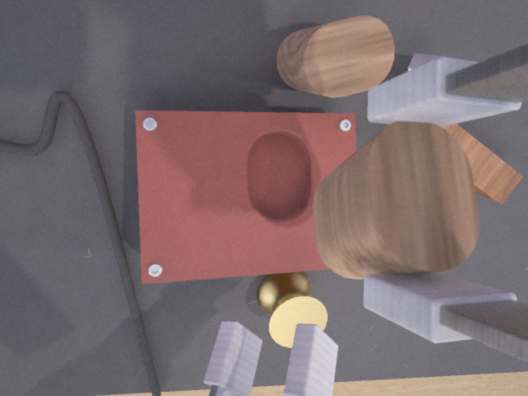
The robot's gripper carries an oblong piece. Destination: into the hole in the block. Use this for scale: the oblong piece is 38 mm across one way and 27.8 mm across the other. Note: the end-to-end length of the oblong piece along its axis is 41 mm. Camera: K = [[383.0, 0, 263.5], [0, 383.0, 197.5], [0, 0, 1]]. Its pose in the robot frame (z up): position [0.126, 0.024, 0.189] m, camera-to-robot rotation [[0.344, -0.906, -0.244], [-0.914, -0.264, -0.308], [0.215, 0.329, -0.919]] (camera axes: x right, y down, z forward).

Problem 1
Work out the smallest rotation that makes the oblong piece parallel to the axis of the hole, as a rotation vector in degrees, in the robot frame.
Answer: [5, -14, 0]
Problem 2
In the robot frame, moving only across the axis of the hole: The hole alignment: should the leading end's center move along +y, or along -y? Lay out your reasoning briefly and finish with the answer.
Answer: Move down in the image ≈ -17.3 mm, along [-0.92, -0.24, 0.32]
Move farther from the camera ≈ -15.4 mm, along [0.26, -0.97, 0.02]
y: -17.3 × -0.24 + -15.4 × -0.97 = 19.1 mm
Final answer: +y
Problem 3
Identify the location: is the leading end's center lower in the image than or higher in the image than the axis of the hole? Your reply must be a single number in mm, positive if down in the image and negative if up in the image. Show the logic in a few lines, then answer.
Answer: Leading end at [352, 222], hole at [280, 175]
Gap along the axis ≈ 39.8 mm
Pushed straight in, it lands at [312, 215]
Its miss has a component of 39.6 px down in the image
Scale that way ≈ 2.28 px/mm
Offset = 39.6 / 2.28 = 17.4 mm
Final answer: 17.4
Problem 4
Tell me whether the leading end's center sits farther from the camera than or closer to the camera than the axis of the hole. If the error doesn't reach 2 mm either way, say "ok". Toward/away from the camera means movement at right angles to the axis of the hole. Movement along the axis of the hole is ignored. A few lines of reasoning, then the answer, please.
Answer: Leading end at [352, 222], hole at [280, 175]
Gap along the axis ≈ 39.8 mm
Pushed straight in, it lands at [312, 215]
Its miss has a component of 33.6 px farther from the camera
Scale that way ≈ 2.18 px/mm
Offset = 33.6 / 2.18 = 15.4 mm
Final answer: Farther
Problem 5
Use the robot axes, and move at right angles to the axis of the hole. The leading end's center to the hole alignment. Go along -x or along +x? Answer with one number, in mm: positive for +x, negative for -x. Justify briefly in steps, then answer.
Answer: Move down in the image ≈ -17.3 mm, along [-0.92, -0.24, 0.32]
Move farther from the camera ≈ -15.4 mm, along [0.26, -0.97, 0.02]
x: -17.3 × -0.92 + -15.4 × 0.26 = 11.9 mm
Final answer: 11.9
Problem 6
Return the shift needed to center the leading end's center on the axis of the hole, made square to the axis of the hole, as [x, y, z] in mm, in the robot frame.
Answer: [11.9, 19.1, -5.8]
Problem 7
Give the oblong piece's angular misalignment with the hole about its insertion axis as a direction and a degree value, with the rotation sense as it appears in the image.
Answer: clockwise 3 deg
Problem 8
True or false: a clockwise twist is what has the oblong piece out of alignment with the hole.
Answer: True
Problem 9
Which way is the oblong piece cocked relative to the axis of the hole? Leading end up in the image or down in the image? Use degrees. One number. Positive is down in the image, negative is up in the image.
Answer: 15
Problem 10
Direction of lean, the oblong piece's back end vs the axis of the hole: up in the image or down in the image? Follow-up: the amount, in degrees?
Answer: Up, 15°
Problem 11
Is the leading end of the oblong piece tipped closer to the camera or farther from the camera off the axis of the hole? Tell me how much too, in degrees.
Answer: Farther, 1°
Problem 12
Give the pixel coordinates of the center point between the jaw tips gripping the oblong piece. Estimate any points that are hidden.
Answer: [401, 199]
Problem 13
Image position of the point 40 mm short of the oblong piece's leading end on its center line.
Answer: [421, 192]
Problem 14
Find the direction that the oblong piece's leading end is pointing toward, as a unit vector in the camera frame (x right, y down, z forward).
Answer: [-0.20, 0.24, 0.95]
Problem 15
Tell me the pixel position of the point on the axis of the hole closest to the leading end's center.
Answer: [311, 169]
